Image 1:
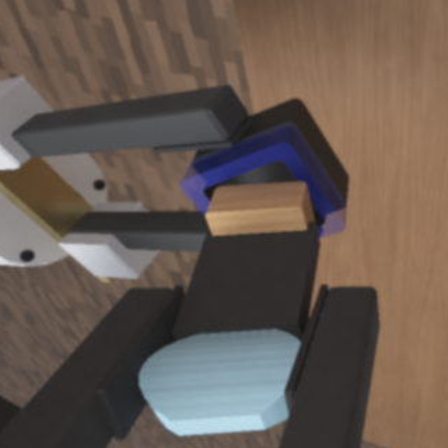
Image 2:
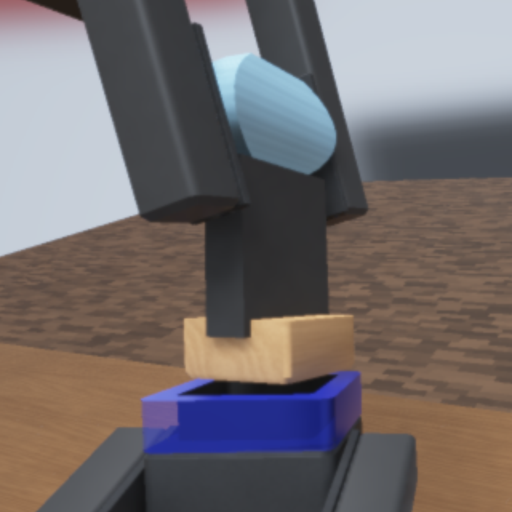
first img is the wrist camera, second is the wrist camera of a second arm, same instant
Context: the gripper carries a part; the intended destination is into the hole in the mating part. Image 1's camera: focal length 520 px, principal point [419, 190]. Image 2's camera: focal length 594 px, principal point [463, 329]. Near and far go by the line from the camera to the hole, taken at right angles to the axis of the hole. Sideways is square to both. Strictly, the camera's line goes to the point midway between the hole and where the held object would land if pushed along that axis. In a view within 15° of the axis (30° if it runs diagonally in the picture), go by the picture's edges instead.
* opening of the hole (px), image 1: [266, 207]
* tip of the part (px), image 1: [270, 215]
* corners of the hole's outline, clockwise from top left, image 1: [200, 189], [281, 158], [327, 223], [252, 250]
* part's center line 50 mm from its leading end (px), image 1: [228, 385]
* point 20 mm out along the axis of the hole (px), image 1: [251, 260]
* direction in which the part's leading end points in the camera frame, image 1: [-0.06, -0.62, 0.78]
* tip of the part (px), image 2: [274, 372]
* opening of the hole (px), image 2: [265, 384]
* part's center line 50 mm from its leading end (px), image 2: [268, 113]
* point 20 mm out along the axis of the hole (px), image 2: [261, 281]
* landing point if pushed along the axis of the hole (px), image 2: [275, 383]
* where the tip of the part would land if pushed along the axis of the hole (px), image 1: [272, 210]

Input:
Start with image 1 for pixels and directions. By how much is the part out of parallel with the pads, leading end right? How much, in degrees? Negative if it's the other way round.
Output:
-5.0

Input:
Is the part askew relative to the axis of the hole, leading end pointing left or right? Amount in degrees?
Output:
left, 0.4 degrees

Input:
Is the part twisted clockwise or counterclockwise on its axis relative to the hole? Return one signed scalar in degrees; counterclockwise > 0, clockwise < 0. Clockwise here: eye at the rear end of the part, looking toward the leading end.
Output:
-20.2

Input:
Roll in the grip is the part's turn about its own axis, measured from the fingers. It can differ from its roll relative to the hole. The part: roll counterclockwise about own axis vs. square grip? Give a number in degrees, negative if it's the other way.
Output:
-0.5

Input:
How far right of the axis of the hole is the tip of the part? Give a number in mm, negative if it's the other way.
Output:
+1.7

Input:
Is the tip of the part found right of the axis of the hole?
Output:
yes
